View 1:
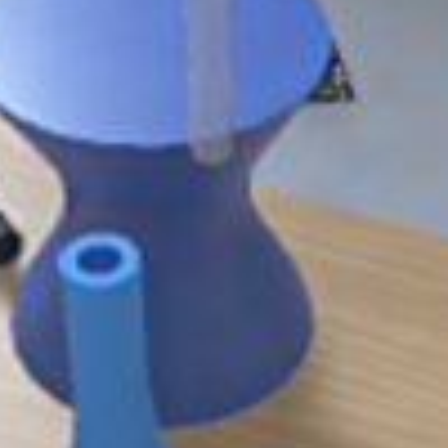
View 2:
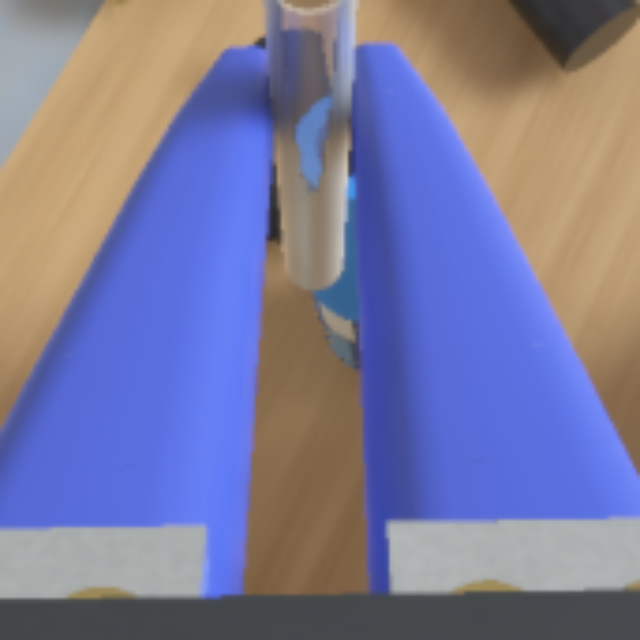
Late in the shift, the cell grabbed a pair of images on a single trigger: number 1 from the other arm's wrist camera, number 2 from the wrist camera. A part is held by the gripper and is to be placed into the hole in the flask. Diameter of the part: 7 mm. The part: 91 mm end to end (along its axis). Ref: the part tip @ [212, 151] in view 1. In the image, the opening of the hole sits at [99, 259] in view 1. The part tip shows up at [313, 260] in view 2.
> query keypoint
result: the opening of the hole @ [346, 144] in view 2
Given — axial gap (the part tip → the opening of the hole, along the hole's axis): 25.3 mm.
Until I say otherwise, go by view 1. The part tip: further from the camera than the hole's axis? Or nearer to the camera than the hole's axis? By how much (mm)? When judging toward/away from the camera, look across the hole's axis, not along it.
Nearer, 2.1 mm
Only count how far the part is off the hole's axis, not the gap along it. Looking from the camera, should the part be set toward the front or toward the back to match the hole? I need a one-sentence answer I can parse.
It should be set toward the back.
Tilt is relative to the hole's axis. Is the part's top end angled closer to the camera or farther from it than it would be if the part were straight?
It's angled farther from the camera.
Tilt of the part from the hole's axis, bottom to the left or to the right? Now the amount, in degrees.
Right, 0.4°
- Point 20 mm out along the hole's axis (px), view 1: [91, 173]
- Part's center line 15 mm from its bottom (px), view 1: [210, 74]
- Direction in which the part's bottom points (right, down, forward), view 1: [-0.01, 0.71, 0.70]
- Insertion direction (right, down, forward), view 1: [-0.02, 0.67, 0.74]
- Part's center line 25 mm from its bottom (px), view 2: [312, 206]
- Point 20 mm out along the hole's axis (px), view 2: [339, 100]
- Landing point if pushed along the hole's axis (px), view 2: [326, 302]
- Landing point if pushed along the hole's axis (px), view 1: [213, 262]
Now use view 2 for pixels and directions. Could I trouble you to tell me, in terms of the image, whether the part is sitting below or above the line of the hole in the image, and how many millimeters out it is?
Below, 20.9 mm
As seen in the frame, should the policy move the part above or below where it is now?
Above
